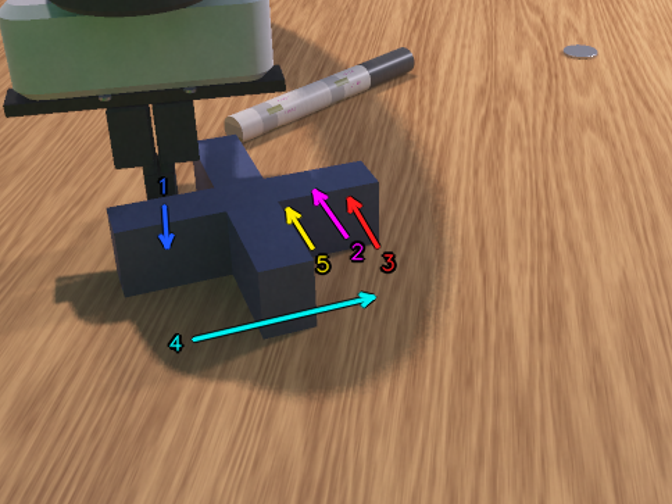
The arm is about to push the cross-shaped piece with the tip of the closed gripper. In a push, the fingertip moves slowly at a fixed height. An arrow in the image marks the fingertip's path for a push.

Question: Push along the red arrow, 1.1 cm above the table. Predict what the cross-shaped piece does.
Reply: It slides, and turns counterclockwise by about 30° (seen from above).
